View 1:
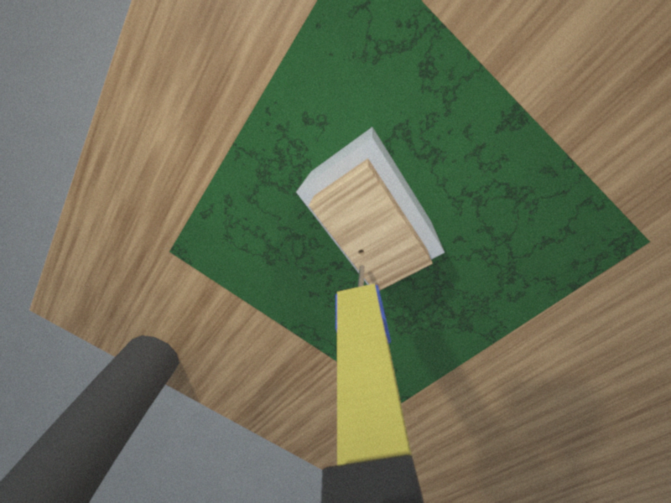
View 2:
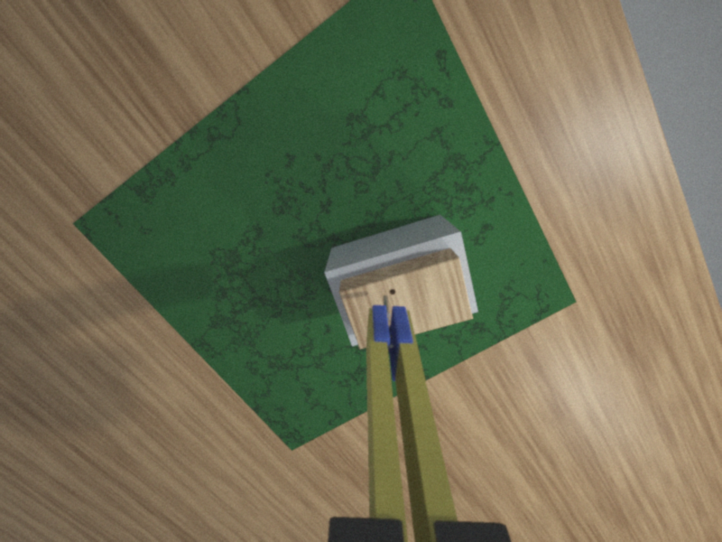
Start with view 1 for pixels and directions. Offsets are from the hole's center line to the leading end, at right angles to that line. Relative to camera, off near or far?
Far
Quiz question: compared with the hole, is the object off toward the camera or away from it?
Away from it
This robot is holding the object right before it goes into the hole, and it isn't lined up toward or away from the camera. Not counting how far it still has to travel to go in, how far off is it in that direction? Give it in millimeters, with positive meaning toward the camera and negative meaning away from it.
-5.2 mm
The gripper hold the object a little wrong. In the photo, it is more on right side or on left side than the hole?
Right side
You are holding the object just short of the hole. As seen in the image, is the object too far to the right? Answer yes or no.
Yes
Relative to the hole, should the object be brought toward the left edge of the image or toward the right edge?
It should be brought toward the left edge.
